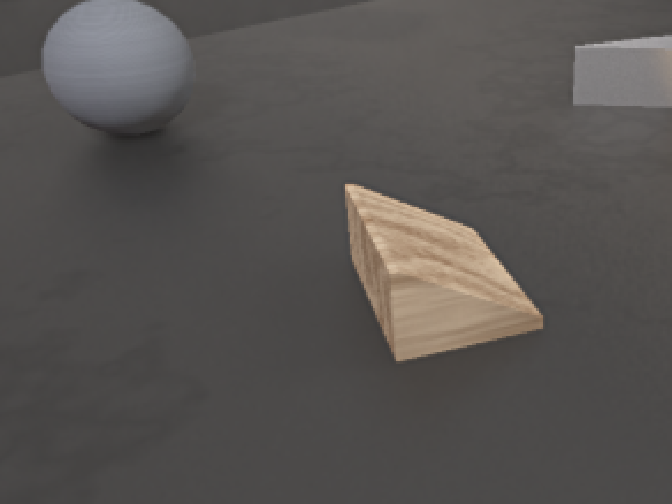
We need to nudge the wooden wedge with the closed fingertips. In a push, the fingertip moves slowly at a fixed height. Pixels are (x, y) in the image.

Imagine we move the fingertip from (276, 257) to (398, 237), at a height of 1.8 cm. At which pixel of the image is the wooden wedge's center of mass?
(421, 267)

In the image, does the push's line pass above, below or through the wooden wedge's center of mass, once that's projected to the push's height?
Through it

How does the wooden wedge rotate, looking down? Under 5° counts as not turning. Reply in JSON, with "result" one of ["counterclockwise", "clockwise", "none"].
{"result": "none"}
